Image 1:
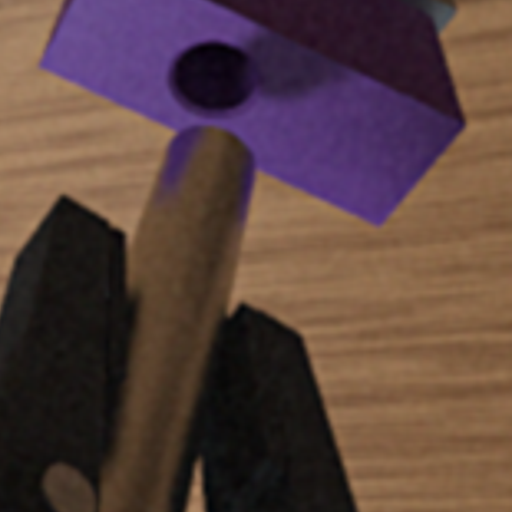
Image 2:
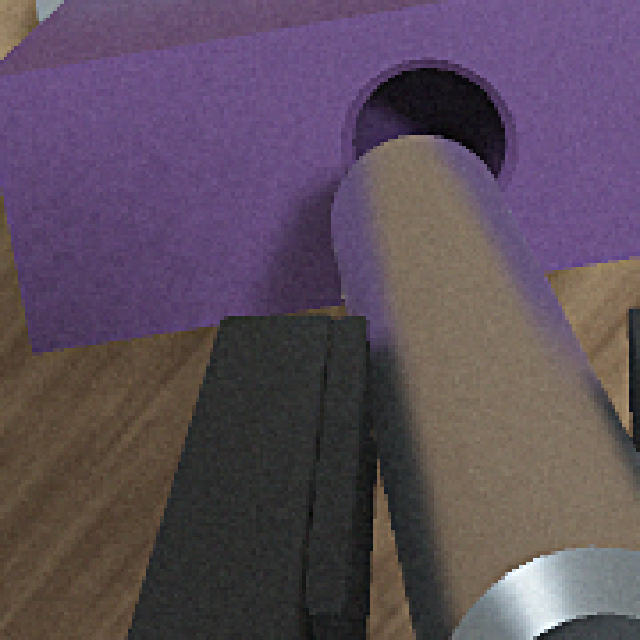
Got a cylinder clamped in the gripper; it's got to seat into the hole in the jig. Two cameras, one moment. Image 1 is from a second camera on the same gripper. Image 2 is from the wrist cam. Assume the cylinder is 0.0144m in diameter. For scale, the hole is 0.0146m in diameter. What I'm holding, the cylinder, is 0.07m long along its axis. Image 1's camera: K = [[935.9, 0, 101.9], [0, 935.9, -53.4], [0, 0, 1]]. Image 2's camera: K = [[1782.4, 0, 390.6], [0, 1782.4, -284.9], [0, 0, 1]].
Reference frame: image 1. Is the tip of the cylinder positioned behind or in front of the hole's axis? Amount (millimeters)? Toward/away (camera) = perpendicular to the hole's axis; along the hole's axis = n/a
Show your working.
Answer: Image 1: tip at (211,158), hole at (214,80)
Image 2: tip at (415,213), hole at (429,146)
Let g be the gap along the axis, d the offset away from image 1's camera, and s the offset to the right in image 1
s ≈ 0.5 mm
In image 1 it looks 12.0 mm out along the axis: 0.57 g + 0.82 d = 12.0
In image 2 it looks 5.4 mm out along the axis: 0.28 g - 0.75 d + 0.59 s = 5.4
Solving: g = 20.1 mm, d = 0.7 mm
Answer: 0.7 mm behind
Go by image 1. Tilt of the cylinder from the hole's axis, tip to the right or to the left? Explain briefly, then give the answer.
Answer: Tip at (211,158)
50 mm back along its center line: (136,419)
If it were straight, that would be at (189,457)
The difference has a component of 55.6 px to the left
At about 9.32 px/mm, that's 55.6 / 9.32 = 6.0 mm
Its rear end leans asin(6.0 / 50) = 7° that way, so its tip points to the right
Answer: right
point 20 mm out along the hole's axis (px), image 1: (209,154)
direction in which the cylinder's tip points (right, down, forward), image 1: [0.27, -0.36, 0.89]
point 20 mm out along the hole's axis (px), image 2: (424,216)
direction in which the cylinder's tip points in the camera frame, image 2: [-0.10, -0.05, 0.99]
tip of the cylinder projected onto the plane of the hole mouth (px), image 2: (420,143)
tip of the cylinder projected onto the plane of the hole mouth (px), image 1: (217,84)
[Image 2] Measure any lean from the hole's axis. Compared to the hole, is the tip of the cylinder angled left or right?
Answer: Left.
